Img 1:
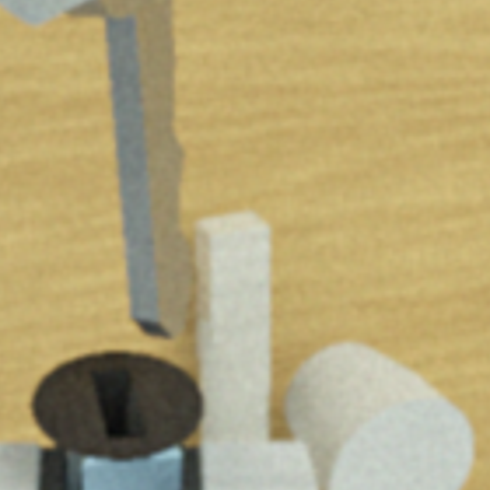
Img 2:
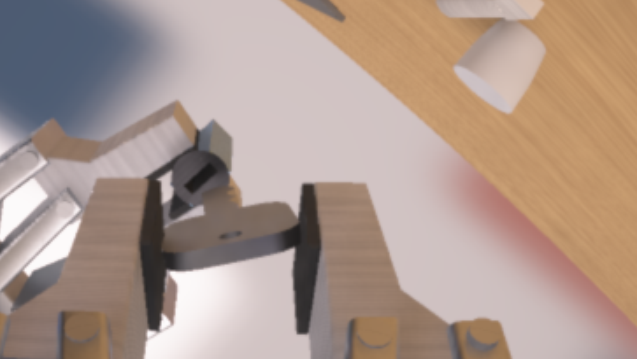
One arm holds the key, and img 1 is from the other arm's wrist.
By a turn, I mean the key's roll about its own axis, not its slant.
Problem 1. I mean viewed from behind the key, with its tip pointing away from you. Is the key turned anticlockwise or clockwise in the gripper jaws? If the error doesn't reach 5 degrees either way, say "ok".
anticlockwise
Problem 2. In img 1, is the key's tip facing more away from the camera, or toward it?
away
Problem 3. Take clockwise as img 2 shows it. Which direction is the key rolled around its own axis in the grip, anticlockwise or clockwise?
anticlockwise
